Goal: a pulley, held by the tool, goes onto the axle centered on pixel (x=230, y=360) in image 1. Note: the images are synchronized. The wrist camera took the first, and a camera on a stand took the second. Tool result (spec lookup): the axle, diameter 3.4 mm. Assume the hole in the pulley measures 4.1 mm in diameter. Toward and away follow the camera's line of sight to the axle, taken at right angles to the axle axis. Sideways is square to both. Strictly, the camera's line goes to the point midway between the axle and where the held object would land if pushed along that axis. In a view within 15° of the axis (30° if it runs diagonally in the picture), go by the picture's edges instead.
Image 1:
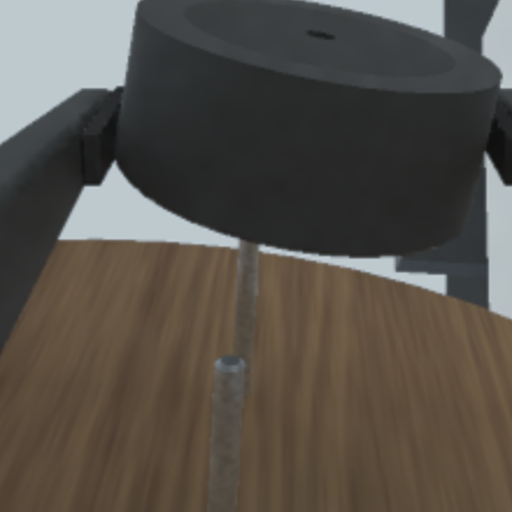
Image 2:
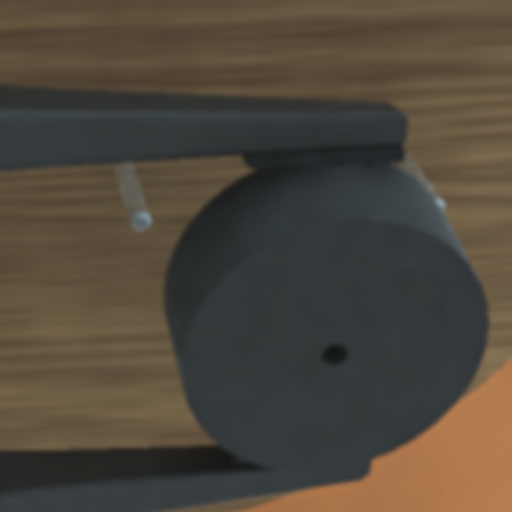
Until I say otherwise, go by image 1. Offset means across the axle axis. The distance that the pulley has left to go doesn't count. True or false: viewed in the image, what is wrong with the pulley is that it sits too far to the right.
True
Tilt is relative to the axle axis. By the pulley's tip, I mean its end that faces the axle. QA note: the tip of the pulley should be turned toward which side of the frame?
Right
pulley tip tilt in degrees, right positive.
-7
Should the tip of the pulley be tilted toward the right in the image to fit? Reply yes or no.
yes
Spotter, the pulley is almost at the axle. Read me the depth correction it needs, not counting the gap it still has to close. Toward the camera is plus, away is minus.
+26 mm
